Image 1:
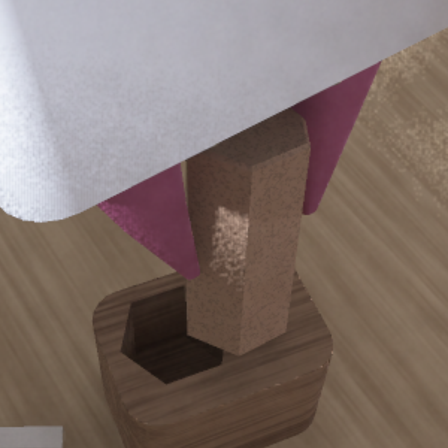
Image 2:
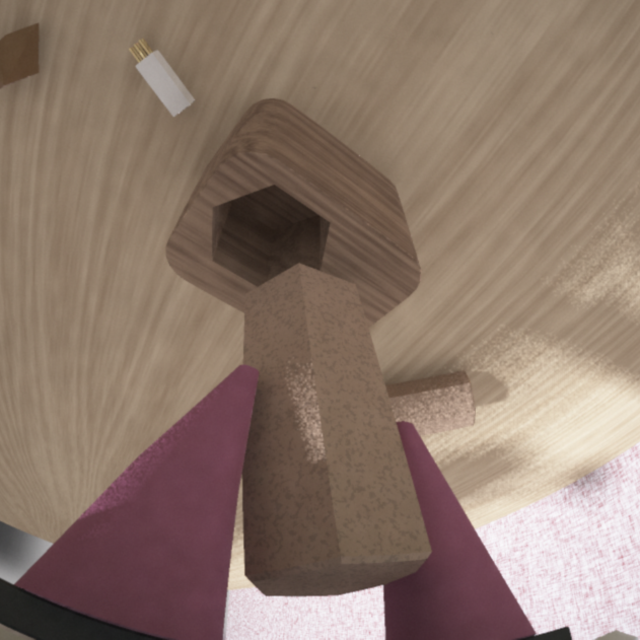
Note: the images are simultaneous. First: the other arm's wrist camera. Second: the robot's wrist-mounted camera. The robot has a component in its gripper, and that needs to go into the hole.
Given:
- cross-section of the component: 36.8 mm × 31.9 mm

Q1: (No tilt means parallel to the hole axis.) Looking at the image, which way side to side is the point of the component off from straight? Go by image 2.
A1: Left

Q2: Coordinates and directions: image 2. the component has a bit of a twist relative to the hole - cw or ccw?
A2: ccw

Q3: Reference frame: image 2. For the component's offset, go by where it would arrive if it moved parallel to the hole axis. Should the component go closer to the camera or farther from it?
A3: Closer

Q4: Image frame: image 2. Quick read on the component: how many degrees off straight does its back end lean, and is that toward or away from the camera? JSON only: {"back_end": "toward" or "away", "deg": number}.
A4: {"back_end": "toward", "deg": 5}

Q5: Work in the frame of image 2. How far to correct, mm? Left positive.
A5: 12.3 mm

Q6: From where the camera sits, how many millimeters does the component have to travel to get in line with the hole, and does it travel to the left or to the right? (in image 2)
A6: 12.3 mm, to the left
